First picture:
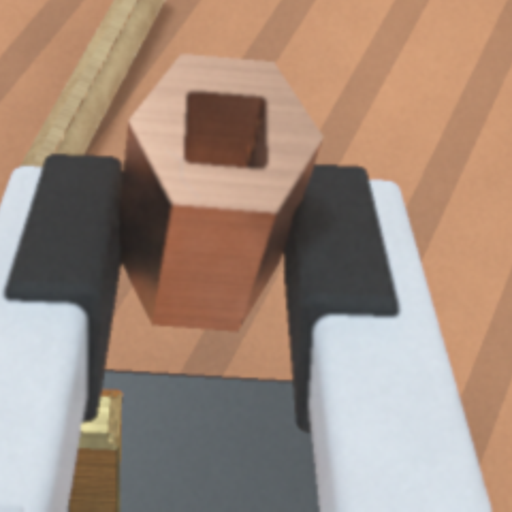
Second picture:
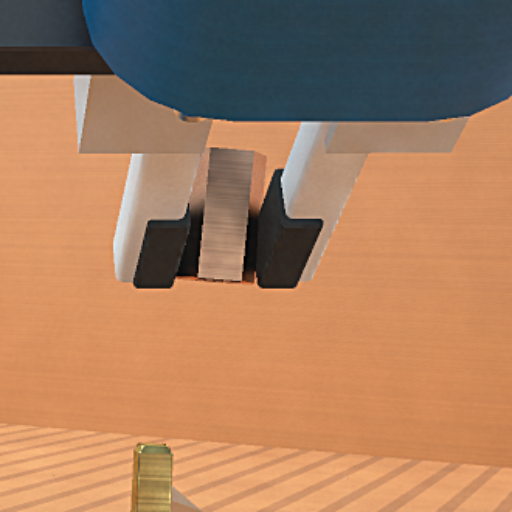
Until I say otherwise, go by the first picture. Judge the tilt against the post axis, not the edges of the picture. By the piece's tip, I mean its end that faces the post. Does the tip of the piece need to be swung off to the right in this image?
Yes.
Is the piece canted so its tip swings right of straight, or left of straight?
Left
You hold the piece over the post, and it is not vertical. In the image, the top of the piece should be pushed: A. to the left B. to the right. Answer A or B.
A
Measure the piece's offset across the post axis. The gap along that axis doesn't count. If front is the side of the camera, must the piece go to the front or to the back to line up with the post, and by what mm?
To the front, 4.8 mm.
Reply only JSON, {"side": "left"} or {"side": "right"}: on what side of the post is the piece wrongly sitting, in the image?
{"side": "right"}
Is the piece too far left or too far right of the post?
right
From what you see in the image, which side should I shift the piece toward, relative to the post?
The left
